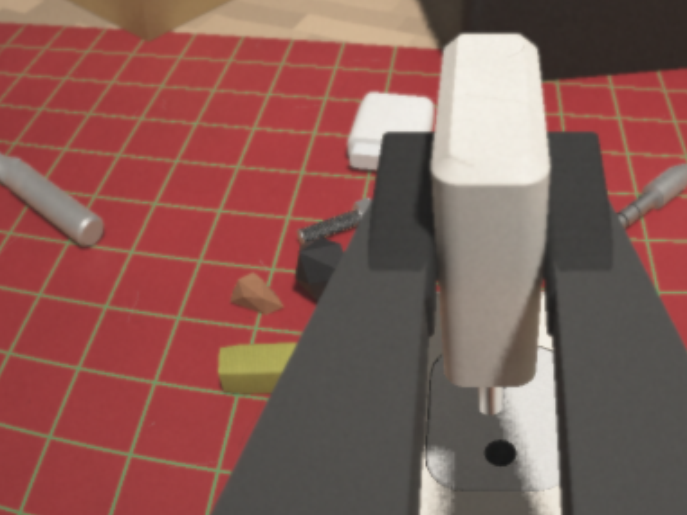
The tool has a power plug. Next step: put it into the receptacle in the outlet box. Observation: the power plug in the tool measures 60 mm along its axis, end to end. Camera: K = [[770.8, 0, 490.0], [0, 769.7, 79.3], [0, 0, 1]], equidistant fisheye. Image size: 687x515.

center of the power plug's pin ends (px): [490, 365]
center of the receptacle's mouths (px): [500, 413]
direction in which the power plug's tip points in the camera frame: [0.00, 0.86, 0.52]
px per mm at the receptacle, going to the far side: 4.0
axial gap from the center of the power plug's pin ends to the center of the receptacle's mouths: 18.1 mm
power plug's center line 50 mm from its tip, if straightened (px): [490, 153]
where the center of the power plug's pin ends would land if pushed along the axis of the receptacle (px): [490, 417]
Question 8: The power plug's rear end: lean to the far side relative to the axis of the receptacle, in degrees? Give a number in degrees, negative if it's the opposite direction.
1
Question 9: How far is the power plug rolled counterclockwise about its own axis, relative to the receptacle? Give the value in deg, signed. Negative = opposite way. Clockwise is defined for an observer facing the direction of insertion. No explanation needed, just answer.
0
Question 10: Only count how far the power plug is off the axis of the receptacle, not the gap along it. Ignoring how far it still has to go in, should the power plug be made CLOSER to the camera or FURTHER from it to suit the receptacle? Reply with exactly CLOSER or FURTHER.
FURTHER
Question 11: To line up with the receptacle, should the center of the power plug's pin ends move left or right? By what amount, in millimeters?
right, 2.0 mm
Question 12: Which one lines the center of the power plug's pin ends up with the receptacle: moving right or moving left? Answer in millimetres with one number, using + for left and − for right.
-2.0
